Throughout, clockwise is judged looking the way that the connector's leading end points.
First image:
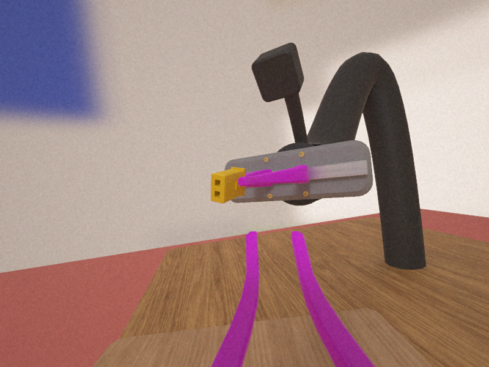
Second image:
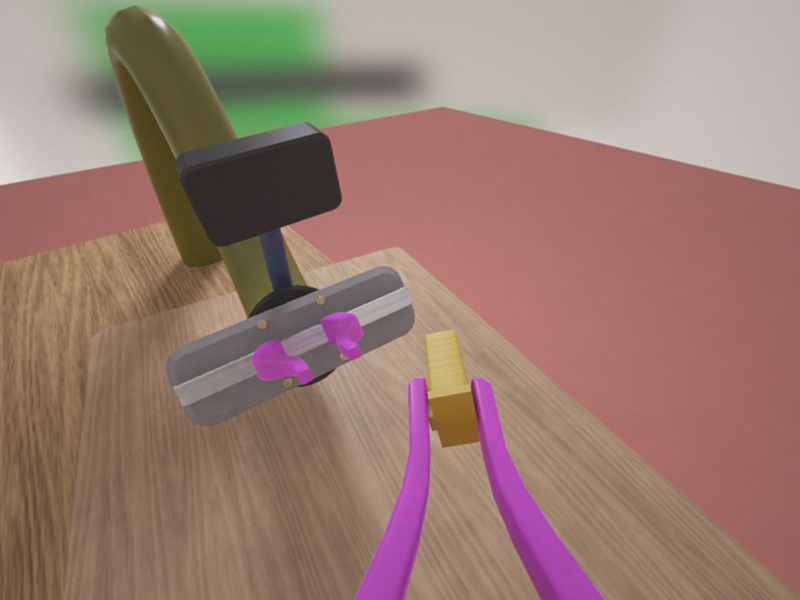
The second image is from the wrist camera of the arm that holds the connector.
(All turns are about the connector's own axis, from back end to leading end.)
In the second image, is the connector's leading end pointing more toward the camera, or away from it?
Away

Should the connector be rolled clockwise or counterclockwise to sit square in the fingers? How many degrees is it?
Clockwise, 14 deg
